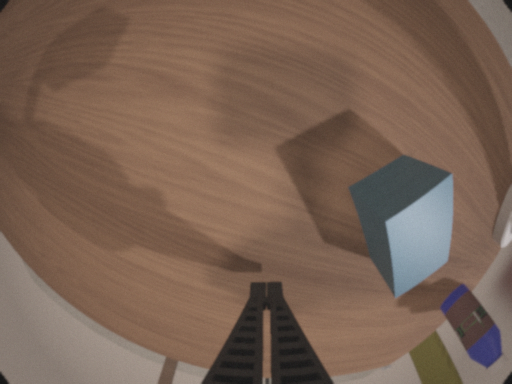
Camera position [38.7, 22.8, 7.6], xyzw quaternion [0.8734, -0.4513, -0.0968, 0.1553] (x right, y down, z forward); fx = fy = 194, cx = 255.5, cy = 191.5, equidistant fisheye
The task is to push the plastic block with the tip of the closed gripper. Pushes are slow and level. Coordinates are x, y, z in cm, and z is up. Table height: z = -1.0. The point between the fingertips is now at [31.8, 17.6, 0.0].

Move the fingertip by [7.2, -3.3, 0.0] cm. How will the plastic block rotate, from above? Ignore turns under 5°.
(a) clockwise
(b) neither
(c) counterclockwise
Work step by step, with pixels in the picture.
The push goes from [266, 285] to [393, 222].
In the picture, it goes mostly right.
The center of mass is at [405, 227]. Projected to the push's height, it's at [397, 220].
The push's line passes through the center of mass.
Pushing right, through the center of mass, slides it with almost no turn.
Answer: b
